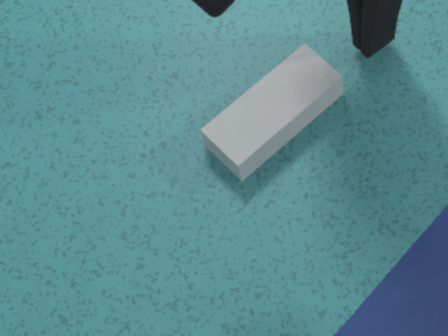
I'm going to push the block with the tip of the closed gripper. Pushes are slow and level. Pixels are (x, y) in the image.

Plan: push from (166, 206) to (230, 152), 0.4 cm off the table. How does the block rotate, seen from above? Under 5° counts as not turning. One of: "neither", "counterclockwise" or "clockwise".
neither
